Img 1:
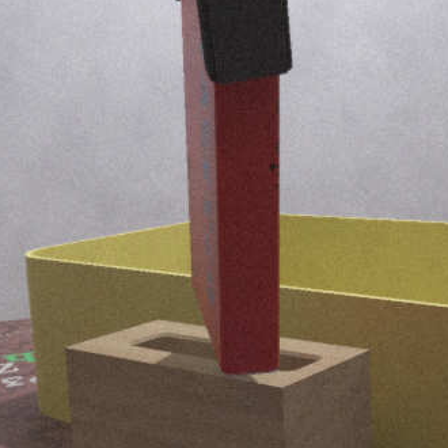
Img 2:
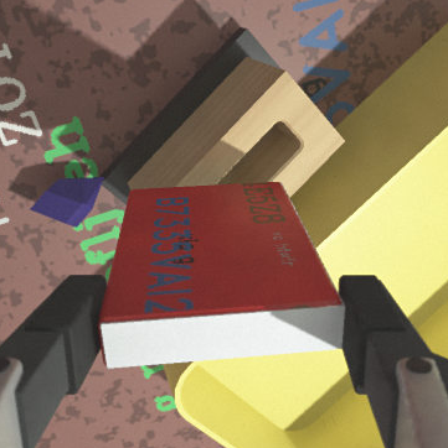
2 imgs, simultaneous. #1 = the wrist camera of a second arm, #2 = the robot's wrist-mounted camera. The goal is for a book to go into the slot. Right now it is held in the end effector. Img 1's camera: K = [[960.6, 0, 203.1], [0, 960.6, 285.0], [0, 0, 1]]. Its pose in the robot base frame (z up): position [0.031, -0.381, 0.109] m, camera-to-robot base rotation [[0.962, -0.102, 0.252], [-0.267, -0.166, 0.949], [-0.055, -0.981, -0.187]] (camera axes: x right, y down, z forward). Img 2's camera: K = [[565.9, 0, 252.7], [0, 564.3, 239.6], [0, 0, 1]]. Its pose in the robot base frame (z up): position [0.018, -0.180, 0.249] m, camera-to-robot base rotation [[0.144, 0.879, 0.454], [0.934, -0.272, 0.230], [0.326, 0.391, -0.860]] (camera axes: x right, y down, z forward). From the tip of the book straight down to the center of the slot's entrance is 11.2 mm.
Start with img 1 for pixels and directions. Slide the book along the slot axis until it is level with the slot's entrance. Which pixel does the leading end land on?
(233, 365)
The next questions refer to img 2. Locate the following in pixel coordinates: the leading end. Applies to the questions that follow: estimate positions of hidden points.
(207, 201)
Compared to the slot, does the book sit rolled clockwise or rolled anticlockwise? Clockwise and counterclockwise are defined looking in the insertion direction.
Clockwise
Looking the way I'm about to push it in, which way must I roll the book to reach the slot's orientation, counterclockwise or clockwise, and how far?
Counterclockwise, 42°.
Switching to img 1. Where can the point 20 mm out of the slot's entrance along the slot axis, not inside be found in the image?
(216, 281)
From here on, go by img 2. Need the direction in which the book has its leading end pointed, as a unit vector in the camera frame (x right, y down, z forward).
[-0.12, -0.41, 0.90]
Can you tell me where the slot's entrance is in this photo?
(242, 184)
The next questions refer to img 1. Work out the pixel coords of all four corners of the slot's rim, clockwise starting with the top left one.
(126, 343), (162, 332), (322, 357), (288, 371)
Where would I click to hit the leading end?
(231, 325)
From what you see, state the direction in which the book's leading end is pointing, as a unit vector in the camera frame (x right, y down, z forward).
[0.03, 0.92, 0.39]
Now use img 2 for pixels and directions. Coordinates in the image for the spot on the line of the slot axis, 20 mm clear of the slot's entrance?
(258, 201)
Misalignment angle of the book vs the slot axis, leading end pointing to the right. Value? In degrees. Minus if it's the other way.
12
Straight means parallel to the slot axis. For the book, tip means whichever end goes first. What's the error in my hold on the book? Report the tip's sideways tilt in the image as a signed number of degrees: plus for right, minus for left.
12°
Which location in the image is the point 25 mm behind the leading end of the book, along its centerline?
(210, 227)
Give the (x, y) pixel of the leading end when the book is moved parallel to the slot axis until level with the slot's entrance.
(200, 192)
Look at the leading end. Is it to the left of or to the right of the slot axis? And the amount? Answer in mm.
17.7 mm left
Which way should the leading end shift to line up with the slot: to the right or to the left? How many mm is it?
17.7 mm right
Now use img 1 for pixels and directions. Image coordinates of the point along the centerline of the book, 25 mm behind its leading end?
(229, 237)
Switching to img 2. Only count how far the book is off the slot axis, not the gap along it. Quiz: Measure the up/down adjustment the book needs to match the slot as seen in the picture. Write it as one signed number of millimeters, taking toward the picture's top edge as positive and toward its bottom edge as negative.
+1.3 mm
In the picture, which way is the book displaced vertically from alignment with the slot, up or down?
Down
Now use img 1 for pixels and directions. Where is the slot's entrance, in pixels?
(219, 350)
